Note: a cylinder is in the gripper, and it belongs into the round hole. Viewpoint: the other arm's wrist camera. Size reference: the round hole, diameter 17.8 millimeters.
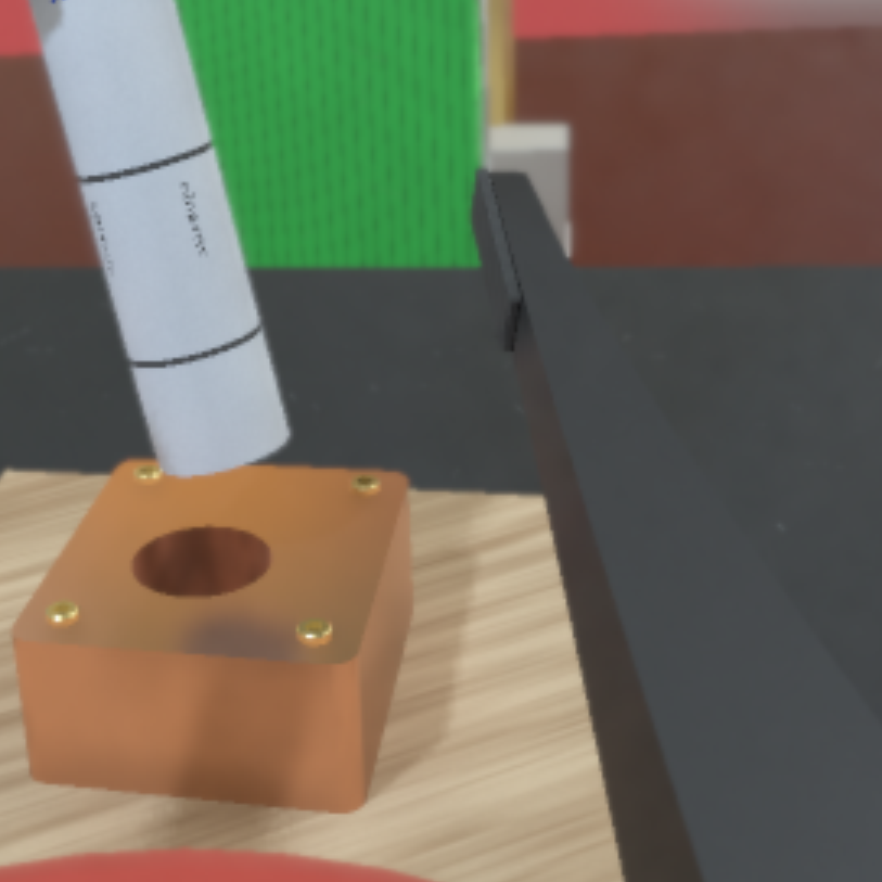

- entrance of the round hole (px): (201, 560)
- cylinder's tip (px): (224, 449)
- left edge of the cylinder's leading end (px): (159, 466)
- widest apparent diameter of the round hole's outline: 141 px
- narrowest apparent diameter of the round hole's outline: 70 px
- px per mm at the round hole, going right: 8.0
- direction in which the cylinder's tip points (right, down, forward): [0.26, 0.95, 0.16]
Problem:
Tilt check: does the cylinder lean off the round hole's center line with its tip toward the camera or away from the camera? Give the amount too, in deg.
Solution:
toward, 9 deg
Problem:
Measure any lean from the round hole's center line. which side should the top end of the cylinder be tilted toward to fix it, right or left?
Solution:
right
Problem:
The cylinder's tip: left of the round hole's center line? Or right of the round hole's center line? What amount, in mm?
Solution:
right, 4 mm
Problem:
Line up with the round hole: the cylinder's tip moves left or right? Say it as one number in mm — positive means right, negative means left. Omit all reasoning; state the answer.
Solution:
-4
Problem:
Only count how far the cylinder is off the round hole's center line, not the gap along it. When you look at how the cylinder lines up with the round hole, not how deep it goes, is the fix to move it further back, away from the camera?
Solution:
No
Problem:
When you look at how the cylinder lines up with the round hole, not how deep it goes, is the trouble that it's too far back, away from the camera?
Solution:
Yes
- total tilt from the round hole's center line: 13 deg
